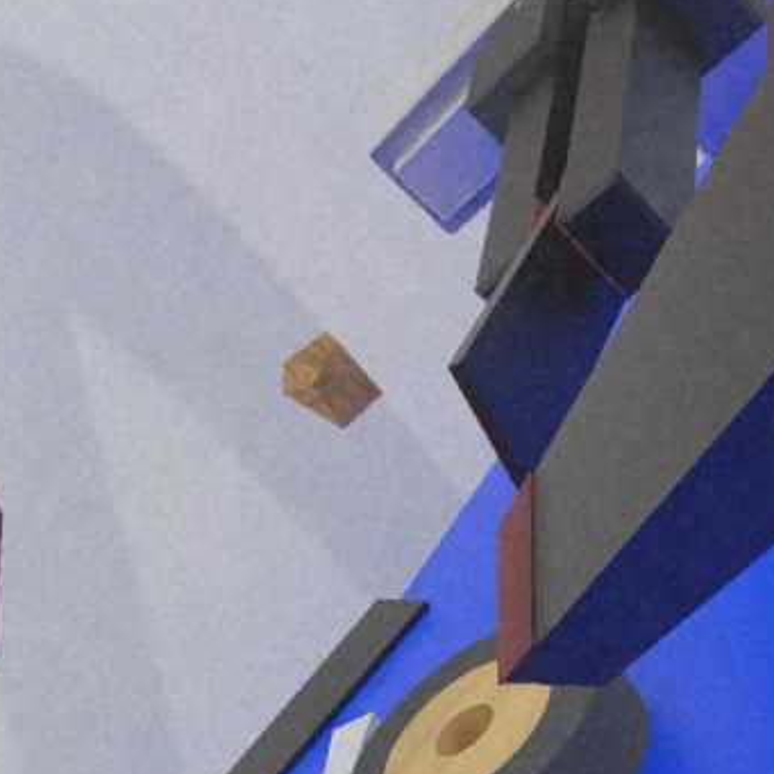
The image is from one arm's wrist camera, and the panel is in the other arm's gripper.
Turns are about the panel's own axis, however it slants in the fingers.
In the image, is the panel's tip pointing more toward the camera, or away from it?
Toward
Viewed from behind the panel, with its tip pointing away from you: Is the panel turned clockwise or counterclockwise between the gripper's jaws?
Counterclockwise
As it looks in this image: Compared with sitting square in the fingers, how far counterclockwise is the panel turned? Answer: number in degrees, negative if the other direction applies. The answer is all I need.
-11.6
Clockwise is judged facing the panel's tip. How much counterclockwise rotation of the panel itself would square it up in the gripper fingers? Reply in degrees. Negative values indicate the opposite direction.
11.6
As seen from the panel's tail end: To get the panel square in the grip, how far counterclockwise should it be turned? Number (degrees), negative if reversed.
-11.6
